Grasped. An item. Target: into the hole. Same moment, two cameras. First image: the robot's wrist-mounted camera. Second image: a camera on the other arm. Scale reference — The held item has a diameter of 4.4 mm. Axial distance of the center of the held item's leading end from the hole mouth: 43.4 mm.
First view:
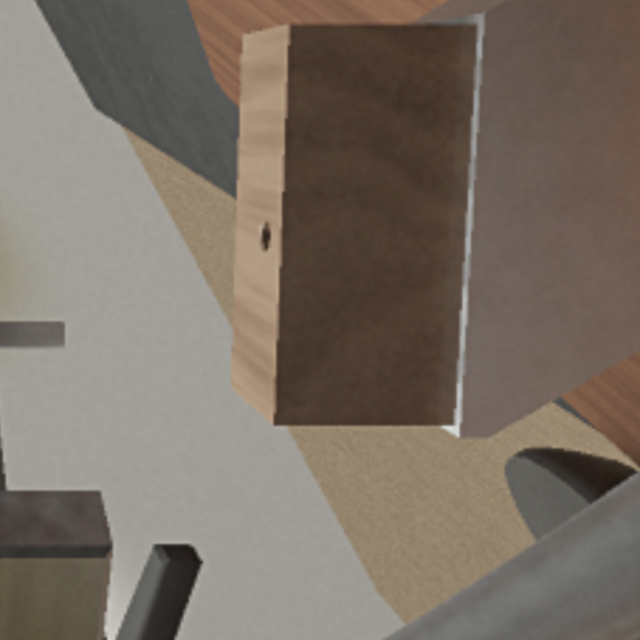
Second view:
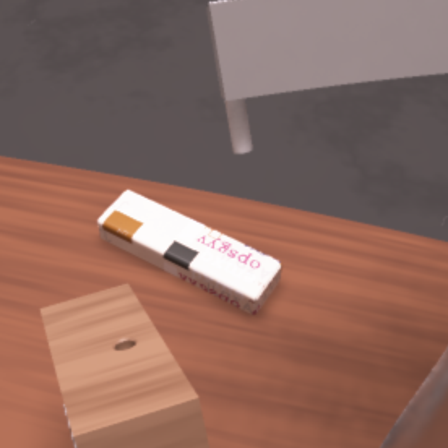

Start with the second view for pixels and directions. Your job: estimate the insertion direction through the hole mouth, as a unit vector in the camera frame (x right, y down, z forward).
[0.16, 0.88, 0.44]
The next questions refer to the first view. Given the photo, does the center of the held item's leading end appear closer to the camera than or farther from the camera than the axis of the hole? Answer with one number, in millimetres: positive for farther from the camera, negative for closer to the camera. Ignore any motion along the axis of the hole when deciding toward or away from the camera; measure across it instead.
-32
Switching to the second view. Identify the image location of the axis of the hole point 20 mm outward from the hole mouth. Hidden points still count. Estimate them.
[106, 271]
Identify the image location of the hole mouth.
[124, 344]
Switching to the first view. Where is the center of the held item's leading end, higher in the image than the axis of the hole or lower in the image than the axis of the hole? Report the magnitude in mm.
Lower, 17 mm
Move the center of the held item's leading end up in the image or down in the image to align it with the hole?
Up
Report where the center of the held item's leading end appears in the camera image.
[63, 334]
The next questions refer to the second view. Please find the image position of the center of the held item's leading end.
[243, 150]
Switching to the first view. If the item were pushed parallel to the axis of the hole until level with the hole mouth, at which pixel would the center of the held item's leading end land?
[331, 334]
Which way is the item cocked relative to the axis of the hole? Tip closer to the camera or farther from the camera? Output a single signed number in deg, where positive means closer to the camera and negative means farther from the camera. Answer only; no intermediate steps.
0
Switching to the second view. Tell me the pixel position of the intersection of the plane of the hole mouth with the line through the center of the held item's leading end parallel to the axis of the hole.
[270, 323]
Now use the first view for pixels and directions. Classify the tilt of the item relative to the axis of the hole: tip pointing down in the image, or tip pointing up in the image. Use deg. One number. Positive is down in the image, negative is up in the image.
0
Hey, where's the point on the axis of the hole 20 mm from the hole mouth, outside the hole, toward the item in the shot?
[161, 235]
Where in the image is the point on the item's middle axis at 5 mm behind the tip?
[32, 334]
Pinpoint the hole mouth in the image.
[264, 235]
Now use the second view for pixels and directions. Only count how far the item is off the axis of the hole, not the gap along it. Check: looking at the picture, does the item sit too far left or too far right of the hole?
Too far right
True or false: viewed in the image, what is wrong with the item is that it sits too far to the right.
True
